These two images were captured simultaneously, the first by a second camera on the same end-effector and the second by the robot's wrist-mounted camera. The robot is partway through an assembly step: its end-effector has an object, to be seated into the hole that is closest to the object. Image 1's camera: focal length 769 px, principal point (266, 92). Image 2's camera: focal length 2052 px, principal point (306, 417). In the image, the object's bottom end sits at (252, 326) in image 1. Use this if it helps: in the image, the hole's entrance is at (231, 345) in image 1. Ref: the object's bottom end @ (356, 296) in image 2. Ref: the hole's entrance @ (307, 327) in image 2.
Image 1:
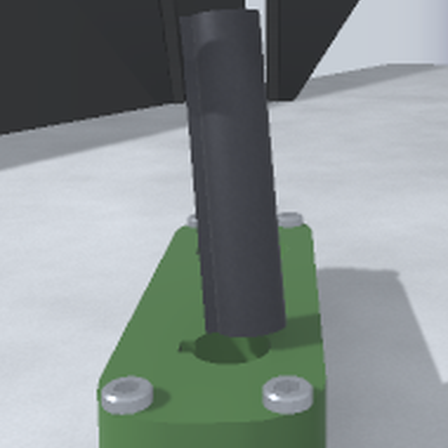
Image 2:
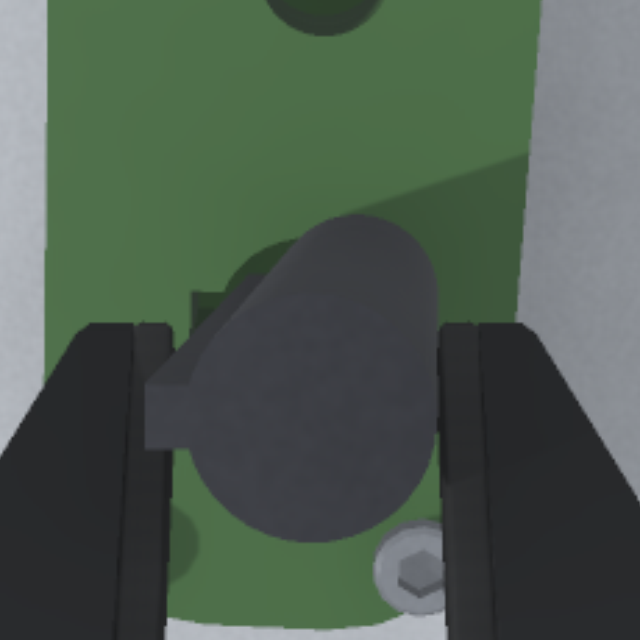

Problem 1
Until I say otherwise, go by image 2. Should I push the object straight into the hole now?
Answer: Not yet. Swing the object's rear end 4° to the right and 7° toward the bottom of the picture, pivoting on its tip. Twist it 3° clockwise, as seen from its rear end. Shift the object 3 mm to the left and 3 mm toward the bottom of the picture. Then push it straight in.
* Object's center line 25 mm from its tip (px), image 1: (238, 171)
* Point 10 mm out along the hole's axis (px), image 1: (229, 284)
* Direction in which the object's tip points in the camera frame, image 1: [0.09, 1.00, -0.02]
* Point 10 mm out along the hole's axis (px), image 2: (307, 366)
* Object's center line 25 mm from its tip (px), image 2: (338, 343)
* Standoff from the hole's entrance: 2 mm
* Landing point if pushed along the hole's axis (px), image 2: (355, 289)
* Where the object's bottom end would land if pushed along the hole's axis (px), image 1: (252, 338)
